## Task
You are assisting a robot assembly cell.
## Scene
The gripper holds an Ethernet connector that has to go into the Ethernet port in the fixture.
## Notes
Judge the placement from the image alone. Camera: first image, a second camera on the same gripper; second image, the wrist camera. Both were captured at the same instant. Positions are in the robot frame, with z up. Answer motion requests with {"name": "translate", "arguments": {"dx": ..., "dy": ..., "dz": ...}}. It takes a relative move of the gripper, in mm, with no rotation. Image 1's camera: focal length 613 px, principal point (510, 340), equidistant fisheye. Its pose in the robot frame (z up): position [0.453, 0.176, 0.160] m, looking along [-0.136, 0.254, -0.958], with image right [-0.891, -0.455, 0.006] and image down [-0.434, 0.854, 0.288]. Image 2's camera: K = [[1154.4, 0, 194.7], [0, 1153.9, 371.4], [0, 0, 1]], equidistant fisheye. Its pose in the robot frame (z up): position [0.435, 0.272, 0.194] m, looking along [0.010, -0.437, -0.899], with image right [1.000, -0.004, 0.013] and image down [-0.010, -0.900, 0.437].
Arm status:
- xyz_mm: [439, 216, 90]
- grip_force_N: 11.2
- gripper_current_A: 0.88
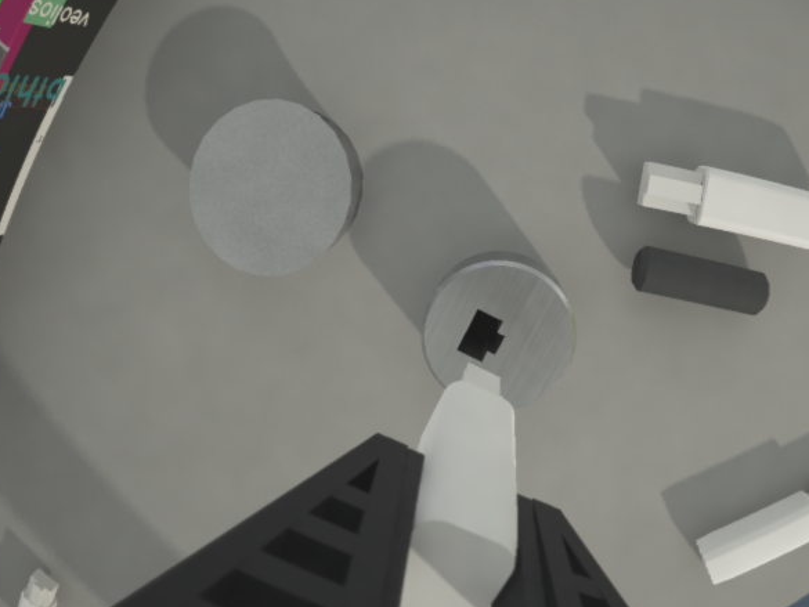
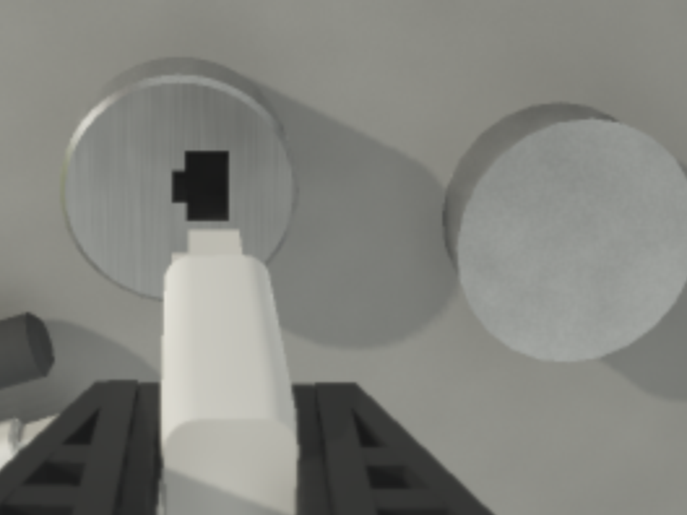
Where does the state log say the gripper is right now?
[439, 216, 90]

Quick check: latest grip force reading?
11.2 N
